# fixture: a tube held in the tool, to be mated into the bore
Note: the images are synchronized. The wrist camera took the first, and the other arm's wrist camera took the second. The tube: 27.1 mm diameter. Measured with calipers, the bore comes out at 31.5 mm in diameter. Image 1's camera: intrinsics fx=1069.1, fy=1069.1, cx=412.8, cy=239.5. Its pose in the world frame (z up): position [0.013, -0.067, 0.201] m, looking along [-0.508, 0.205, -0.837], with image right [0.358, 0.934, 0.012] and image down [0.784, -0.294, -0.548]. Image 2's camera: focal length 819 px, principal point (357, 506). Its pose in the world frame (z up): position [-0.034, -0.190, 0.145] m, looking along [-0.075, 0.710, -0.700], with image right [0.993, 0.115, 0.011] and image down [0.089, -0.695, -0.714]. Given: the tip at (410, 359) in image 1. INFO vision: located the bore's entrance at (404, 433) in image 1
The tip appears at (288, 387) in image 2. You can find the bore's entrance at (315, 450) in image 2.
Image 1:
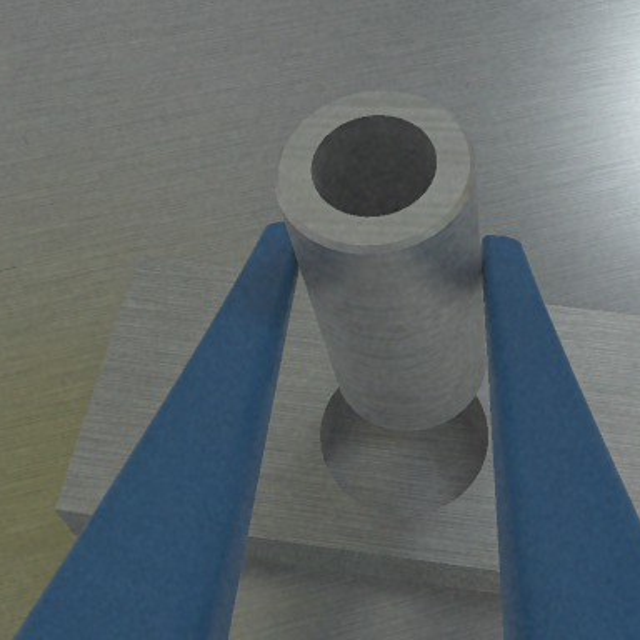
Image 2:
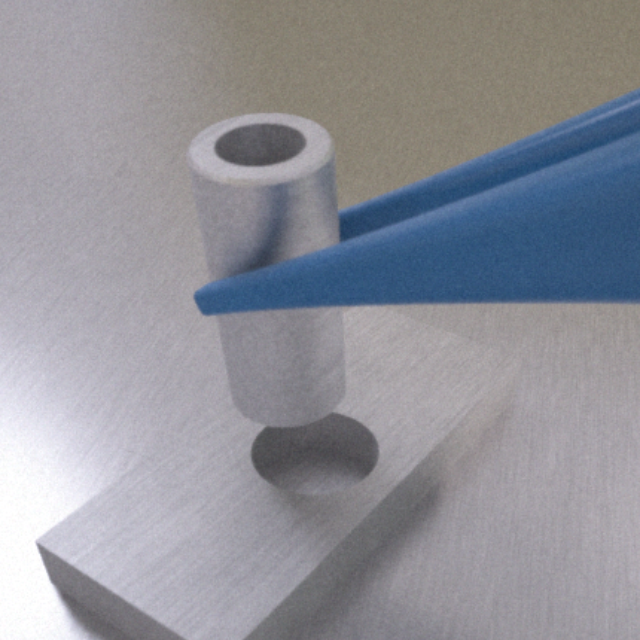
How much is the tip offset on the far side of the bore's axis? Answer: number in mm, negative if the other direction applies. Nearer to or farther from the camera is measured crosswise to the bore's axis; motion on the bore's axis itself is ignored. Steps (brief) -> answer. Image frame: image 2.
Image 2: tip at (288, 387), bore at (315, 450)
Image 1: tip at (410, 359), bore at (404, 433)
Let g be the gap along the axis, d the offset away from image 2's camera, and s the offset to the right in image 2
s ≈ -5.7 mm
In image 2 it looks 15.0 mm out along the axis: 0.76 g + 0.65 d + 0.01 s = 15.0
In image 1 it looks 0.9 mm across the axis (right is positive): 0.84 d + 0.53 s = 0.9
Solving: g = 15.8 mm, d = 4.7 mm
=> +4.7

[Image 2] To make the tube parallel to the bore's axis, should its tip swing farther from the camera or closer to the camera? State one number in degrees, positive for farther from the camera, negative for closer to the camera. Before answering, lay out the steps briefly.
If it were straight, the tube would be seen about 54° from end-on
It's seen about 49° from end-on
Its back end leans 54 - 49 = 5° closer to the camera, so its tip points farther from the camera
=> -5

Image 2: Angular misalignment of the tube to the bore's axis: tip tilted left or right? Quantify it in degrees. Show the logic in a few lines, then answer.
Tip at (288, 387)
50 mm back along its center line: (265, 186)
If it were straight, that would be at (276, 175)
The difference has a component of 11.3 px left
At about 5.26 px/mm, that's 11.3 / 5.26 = 2.1 mm
Its back end leans asin(2.1 / 50) = 2° that way, so its tip points right
=> Right, 2°
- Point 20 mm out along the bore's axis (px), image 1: (404, 386)
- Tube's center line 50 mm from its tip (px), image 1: (380, 199)
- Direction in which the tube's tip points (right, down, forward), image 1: [0.08, 0.54, 0.84]
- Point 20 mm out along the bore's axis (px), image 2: (313, 383)
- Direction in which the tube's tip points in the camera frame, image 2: [0.03, 0.65, 0.76]
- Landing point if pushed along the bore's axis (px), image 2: (291, 439)
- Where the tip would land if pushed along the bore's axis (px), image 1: (409, 397)

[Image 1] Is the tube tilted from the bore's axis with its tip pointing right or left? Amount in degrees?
Right, 5°

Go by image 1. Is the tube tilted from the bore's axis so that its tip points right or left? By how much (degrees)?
Right, 5°
